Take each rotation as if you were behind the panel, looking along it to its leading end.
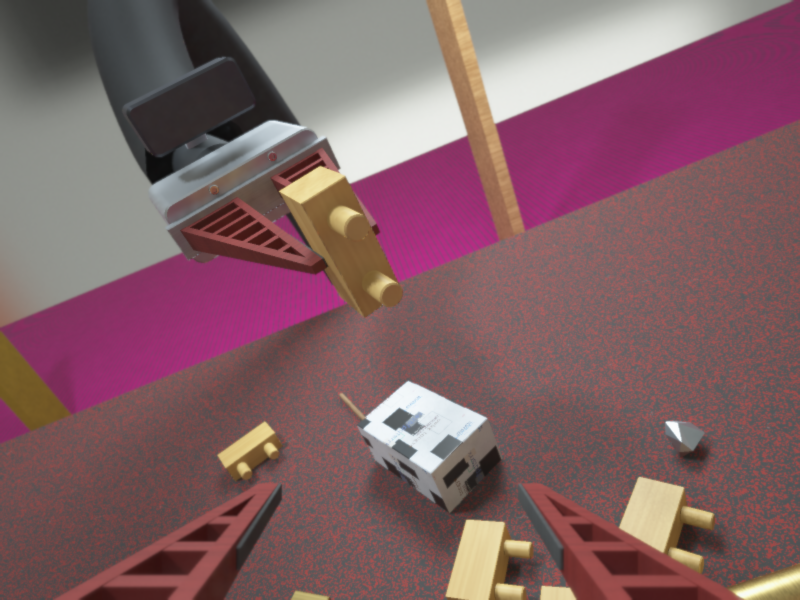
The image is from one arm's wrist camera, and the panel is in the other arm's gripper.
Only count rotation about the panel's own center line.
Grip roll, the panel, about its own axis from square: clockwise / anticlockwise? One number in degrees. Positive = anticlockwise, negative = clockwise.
-1
